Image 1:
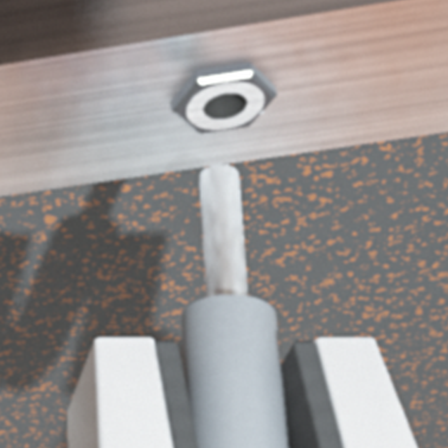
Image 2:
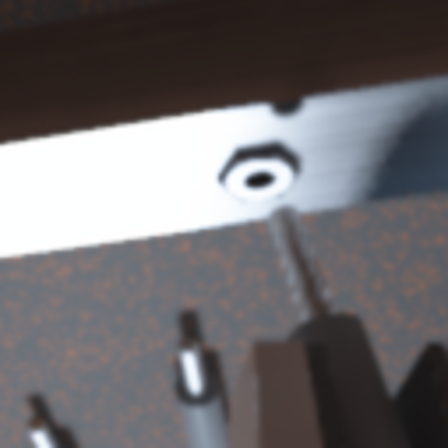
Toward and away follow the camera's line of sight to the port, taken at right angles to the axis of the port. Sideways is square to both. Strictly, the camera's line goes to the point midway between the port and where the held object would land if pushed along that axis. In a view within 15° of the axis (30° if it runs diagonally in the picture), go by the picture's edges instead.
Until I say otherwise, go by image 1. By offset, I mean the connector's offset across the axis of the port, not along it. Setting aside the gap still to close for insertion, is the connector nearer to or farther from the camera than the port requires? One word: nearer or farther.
farther

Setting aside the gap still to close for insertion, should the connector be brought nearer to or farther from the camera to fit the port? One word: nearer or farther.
nearer

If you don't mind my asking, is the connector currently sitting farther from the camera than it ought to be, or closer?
farther

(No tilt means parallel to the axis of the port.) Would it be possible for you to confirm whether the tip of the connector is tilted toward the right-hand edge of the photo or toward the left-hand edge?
It is tilted toward the right-hand edge.

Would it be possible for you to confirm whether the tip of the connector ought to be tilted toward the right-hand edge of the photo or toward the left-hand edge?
It ought to be tilted toward the left-hand edge.

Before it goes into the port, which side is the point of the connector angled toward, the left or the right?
It's angled toward the right.

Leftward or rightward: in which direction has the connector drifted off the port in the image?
Leftward

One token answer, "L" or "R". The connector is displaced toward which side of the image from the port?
L

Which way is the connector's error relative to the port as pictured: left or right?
Left
